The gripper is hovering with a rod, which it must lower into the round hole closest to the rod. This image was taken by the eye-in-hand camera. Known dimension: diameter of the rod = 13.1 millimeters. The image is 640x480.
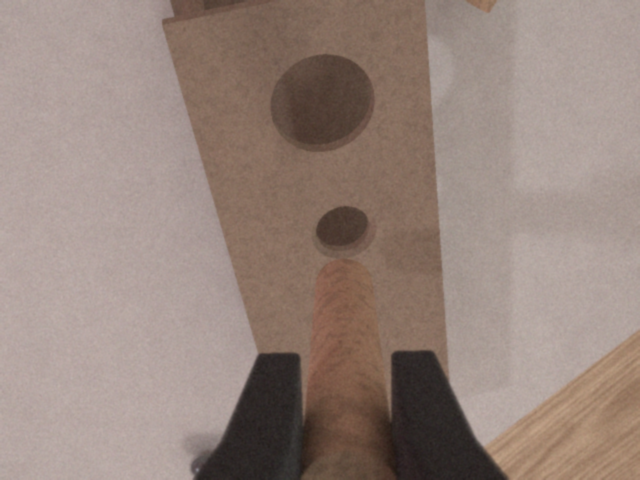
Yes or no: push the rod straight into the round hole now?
No. Swing the rod's back end 5° right and 20° farther from the camera, pivoting on its leading end. Move the rod 3.8 mm right and 1.9 mm farther from the camera. Then push it straight in.
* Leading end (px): (344, 285)
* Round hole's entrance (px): (344, 232)
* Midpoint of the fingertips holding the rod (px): (347, 416)
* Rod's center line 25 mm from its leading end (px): (345, 331)
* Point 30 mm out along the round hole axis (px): (369, 309)
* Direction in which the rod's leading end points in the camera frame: [0.03, -0.30, 0.95]
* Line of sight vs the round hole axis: 37°

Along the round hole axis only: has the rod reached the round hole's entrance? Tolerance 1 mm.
No
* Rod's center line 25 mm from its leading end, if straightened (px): (367, 363)
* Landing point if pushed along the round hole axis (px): (328, 231)
